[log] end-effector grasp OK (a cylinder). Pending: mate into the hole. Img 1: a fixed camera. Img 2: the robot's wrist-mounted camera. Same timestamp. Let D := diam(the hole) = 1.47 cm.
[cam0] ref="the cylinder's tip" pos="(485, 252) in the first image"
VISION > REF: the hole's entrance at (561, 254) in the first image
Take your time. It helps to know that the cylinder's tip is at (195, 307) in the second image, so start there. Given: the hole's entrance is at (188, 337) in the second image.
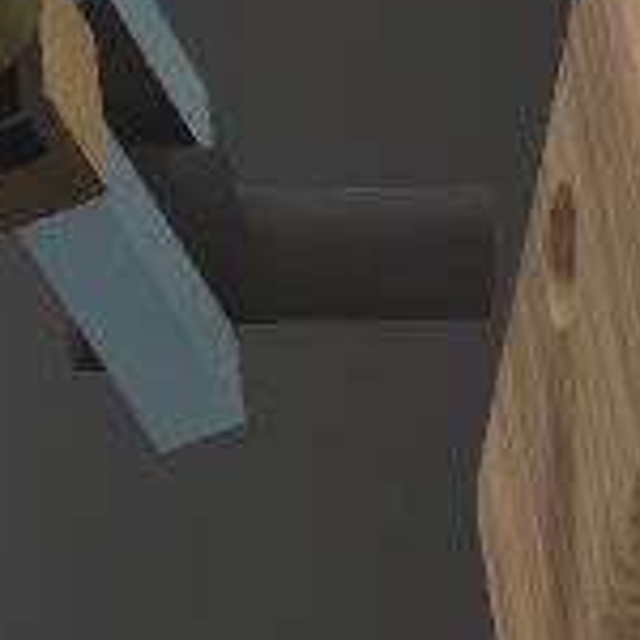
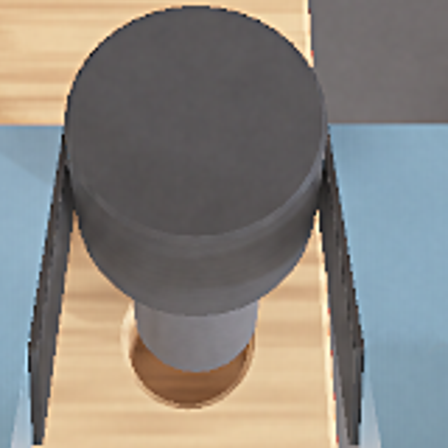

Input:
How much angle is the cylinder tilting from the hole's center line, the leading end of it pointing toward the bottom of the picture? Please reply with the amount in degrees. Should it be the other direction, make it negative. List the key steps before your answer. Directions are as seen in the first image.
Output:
Leading end at (485, 252)
30 mm back along its center line: (206, 257)
If it were straight, that would be at (207, 247)
The difference has a component of 10.5 px toward the bottom of the picture
At about 9.25 px/mm, that's 10.5 / 9.25 = 1.1 mm
Its back end leans asin(1.1 / 30) = 2° that way, so its leading end points toward the top of the picture
=> -2

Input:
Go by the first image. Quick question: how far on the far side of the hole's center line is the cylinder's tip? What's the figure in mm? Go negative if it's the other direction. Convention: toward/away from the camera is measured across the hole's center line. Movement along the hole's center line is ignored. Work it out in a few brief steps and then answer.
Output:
The first image: leading end at (485, 252), hole at (561, 254)
The second image: leading end at (195, 307), hole at (188, 337)
Let g be the gap along the axis, d the offset away from the first image's camera, and s the offset downward in the first image
s ≈ 0.0 mm
In the first image it looks 8.0 mm out along the axis: 0.98 g + 0.19 d = 8.0
In the second image it looks 1.0 mm across the axis (right is positive): 0.75 d - 0.66 s = 1.0
Solving: g = 7.9 mm, d = 1.3 mm
=> 1.3

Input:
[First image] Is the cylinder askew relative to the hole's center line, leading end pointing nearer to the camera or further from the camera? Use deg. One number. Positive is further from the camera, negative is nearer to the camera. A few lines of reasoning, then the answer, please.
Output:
If it were straight, the cylinder would be seen about 80° from end-on
It's seen about 82° from end-on
Its back end leans 82 - 80 = 2° further from the camera, so its leading end points nearer to the camera
=> -2
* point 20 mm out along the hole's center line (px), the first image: (375, 251)
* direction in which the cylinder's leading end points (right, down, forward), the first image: [1.00, -0.02, -0.05]
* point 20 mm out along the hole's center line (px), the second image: (187, 276)
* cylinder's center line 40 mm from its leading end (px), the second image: (195, 137)
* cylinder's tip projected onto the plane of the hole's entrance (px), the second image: (196, 330)
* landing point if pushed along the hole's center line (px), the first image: (559, 254)
